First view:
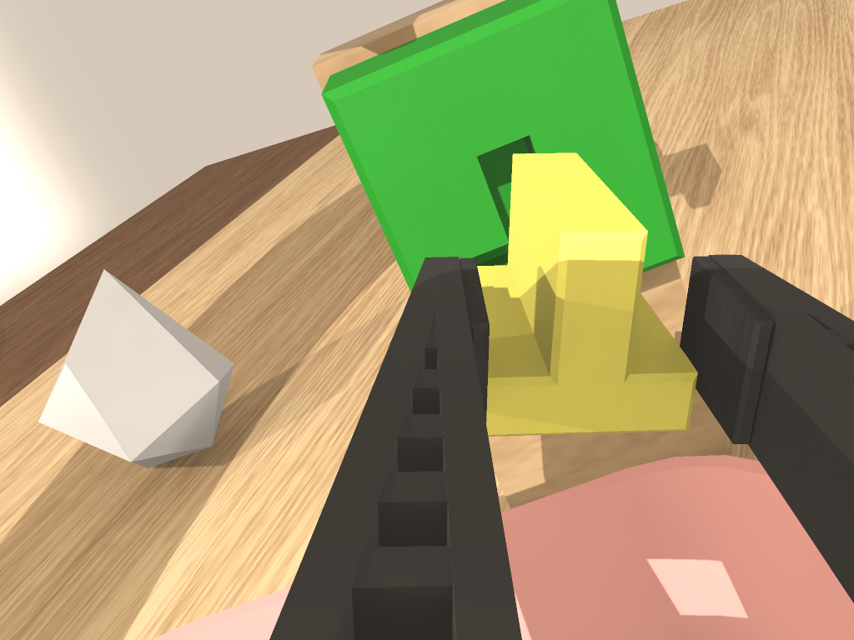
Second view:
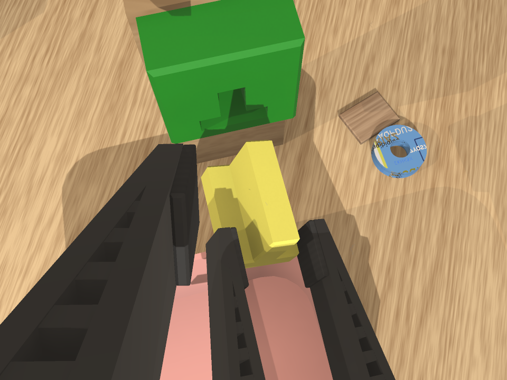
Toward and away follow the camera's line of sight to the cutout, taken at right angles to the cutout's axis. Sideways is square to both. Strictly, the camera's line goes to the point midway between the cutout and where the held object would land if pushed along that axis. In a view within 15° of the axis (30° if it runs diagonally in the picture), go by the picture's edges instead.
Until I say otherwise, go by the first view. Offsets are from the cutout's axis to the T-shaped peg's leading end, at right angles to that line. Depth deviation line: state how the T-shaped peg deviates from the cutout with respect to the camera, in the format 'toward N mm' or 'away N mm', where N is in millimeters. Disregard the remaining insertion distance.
toward 4 mm

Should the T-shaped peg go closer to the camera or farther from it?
Farther

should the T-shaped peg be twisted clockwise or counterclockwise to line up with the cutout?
counterclockwise

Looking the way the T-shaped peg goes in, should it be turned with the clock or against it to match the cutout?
Against it
